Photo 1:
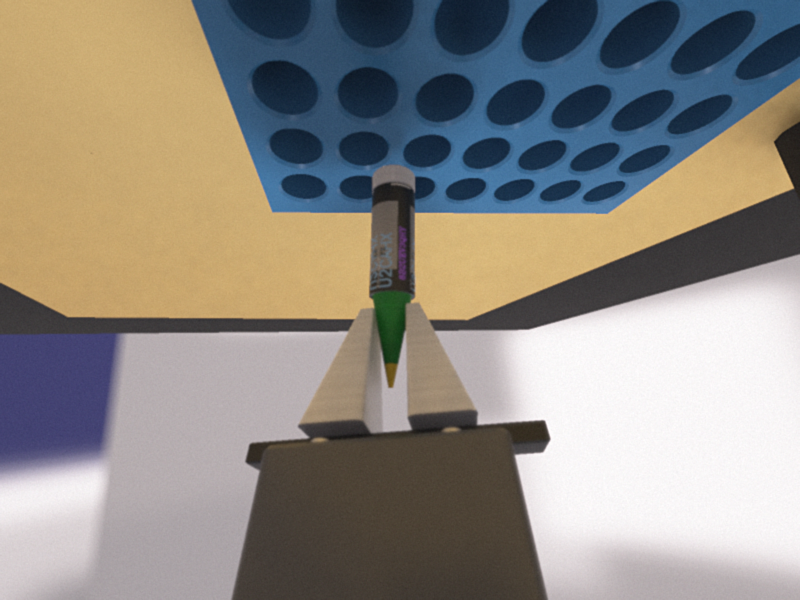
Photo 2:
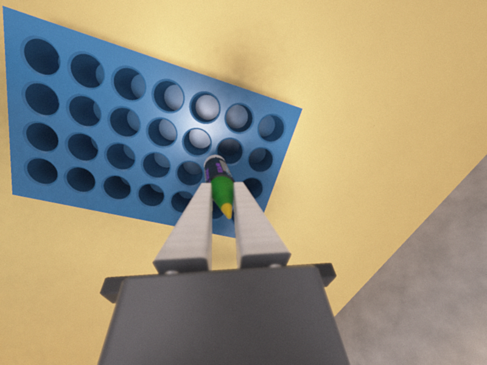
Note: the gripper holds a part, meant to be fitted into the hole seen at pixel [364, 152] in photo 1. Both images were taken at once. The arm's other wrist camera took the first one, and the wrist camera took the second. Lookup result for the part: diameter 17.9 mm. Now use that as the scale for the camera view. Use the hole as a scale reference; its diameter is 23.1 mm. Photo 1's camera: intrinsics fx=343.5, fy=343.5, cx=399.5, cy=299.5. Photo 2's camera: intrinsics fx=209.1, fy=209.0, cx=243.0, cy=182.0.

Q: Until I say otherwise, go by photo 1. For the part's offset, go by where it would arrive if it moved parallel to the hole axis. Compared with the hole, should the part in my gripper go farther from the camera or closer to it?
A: It should go farther from the camera.

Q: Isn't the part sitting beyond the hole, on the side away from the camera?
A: No

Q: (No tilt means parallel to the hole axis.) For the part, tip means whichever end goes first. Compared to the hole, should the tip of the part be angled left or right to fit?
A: Left.

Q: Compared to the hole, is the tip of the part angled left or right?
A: Right.

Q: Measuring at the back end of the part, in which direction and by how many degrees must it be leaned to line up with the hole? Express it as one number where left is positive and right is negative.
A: -5°

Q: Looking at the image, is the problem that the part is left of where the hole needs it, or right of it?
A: It's right of it.
